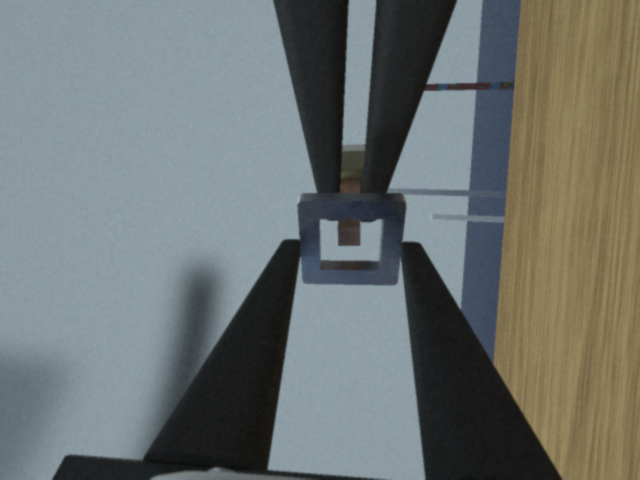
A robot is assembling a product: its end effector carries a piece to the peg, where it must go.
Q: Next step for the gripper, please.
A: It's lined up and straight, so push it straight on.
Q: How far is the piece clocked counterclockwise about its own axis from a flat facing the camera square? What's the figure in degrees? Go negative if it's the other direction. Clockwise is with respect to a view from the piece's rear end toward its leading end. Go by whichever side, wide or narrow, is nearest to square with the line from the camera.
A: -2
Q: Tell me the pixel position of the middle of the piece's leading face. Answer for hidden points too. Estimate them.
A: (350, 236)
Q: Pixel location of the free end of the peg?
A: (349, 236)
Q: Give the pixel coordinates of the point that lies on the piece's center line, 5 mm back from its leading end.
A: (350, 245)
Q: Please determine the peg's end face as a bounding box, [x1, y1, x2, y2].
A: [337, 227, 360, 246]
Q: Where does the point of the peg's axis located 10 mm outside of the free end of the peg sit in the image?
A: (348, 255)
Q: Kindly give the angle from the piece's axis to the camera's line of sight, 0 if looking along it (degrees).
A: 34°
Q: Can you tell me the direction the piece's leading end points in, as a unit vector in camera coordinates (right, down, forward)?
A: [0.07, -0.57, 0.82]
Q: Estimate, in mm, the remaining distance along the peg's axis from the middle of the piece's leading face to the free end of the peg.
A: 2 mm
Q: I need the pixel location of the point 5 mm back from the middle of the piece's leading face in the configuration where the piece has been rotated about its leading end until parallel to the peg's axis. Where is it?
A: (350, 245)
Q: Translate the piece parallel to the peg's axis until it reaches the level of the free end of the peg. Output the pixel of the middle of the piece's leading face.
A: (350, 233)
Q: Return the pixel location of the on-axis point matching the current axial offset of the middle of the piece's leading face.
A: (349, 240)
